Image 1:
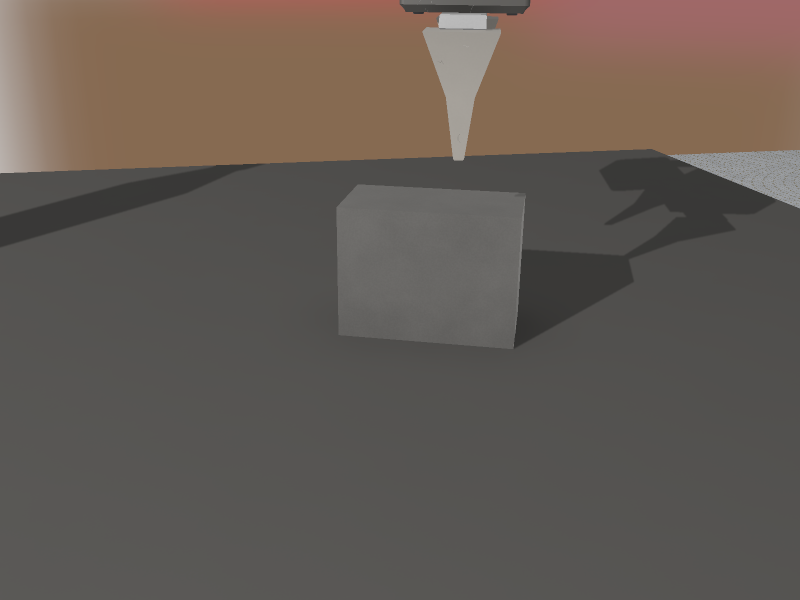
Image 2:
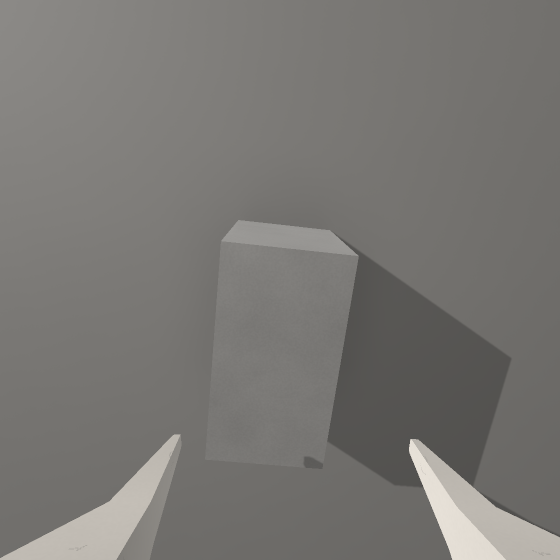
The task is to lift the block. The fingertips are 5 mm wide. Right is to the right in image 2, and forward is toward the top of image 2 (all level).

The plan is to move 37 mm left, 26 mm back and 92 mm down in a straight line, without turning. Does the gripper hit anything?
Yes
